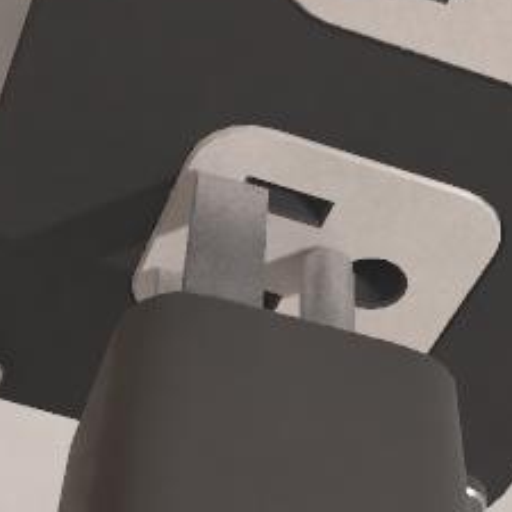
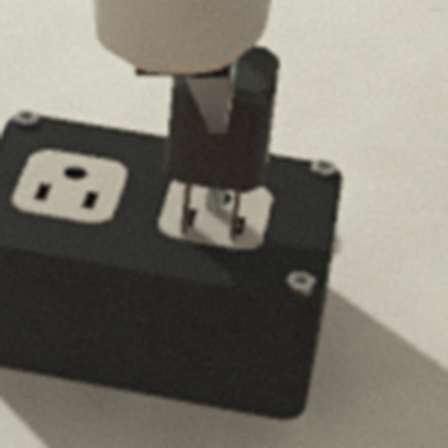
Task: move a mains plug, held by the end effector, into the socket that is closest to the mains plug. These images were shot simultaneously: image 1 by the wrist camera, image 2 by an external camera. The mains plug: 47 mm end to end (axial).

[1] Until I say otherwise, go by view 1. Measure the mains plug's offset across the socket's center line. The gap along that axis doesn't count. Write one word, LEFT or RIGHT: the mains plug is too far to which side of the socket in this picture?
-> LEFT
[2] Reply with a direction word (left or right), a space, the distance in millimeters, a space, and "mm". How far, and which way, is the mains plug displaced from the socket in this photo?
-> left 4 mm
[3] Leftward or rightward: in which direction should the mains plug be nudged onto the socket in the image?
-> Rightward
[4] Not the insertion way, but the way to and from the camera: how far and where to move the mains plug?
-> 2 mm farther from the camera
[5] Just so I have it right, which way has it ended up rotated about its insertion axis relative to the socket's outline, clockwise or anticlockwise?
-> Anticlockwise
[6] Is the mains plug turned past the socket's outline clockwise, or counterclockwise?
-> counterclockwise
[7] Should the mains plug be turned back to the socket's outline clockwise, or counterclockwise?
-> clockwise
